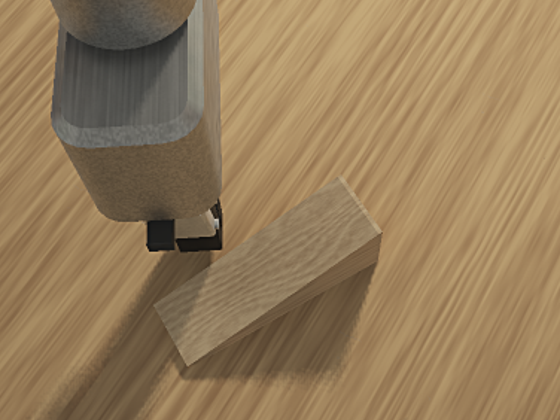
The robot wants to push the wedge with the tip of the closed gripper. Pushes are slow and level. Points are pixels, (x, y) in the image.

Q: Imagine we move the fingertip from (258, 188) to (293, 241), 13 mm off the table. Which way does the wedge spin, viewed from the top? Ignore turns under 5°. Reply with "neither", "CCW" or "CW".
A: CW
